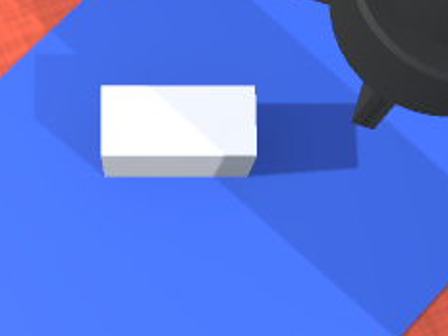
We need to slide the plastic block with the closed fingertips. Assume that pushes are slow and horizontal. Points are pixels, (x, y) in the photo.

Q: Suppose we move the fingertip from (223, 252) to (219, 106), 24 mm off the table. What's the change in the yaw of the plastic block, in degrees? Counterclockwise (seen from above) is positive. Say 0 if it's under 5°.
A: 48
